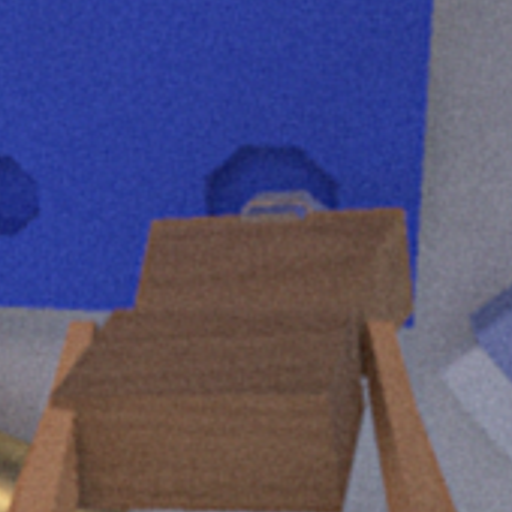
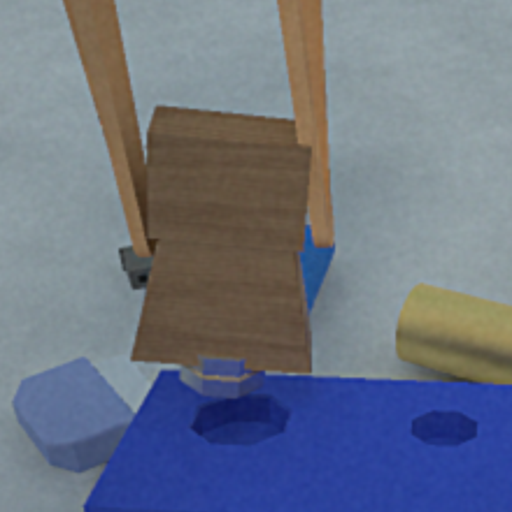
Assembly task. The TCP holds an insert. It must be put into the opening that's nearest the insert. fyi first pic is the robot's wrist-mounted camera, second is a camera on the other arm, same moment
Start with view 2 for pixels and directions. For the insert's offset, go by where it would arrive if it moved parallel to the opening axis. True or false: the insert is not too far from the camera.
False

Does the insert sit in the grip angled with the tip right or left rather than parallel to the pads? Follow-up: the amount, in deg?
13° left

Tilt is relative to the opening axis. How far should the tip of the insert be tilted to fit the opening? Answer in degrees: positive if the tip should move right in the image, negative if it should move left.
+7°

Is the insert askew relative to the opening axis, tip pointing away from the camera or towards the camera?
Away

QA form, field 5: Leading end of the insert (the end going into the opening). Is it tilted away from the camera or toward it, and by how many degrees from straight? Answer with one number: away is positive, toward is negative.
5°
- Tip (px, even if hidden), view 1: (289, 245)
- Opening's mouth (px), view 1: (270, 207)
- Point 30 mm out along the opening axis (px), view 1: (258, 287)
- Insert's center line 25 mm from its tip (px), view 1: (259, 309)
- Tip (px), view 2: (223, 375)
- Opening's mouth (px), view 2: (240, 418)
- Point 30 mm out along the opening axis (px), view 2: (230, 310)
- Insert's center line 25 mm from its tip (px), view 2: (226, 287)
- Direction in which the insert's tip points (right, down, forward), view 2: [-0.13, 0.80, 0.59]
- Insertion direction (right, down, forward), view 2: [0.00, 0.84, 0.54]
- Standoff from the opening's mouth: 0.0111 m
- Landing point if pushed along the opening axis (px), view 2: (227, 413)
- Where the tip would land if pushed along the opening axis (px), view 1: (291, 218)

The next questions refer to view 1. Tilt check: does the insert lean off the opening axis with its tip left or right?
Right

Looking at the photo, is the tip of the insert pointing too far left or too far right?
It's pointing too far right.
